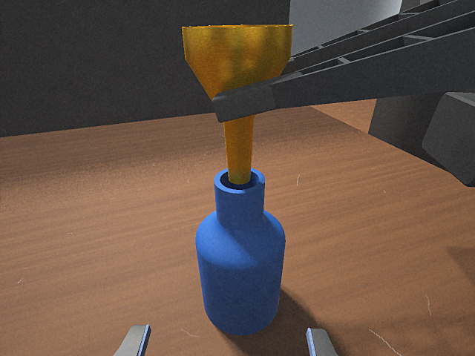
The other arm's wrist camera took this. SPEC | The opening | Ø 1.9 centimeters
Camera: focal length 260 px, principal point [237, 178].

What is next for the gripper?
It's lined up and straight, so guide it straight in.

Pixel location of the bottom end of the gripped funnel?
[239, 178]

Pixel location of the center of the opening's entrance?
[239, 178]

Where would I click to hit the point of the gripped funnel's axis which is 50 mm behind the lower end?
[237, 67]

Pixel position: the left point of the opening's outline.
[219, 179]

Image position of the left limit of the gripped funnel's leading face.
[228, 178]

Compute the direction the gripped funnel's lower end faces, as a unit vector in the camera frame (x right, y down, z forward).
[0.02, 0.85, 0.52]

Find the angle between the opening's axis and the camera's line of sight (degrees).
59°

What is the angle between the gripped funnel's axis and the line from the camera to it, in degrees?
59°

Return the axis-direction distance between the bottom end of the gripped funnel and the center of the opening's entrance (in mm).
0 mm

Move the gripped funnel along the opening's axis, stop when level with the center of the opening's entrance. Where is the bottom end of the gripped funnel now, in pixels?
[239, 178]
